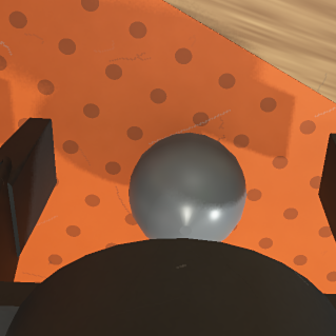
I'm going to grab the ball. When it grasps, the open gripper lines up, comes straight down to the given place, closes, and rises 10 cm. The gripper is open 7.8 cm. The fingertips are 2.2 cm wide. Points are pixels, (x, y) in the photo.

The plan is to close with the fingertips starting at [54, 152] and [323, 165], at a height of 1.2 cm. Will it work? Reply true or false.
true
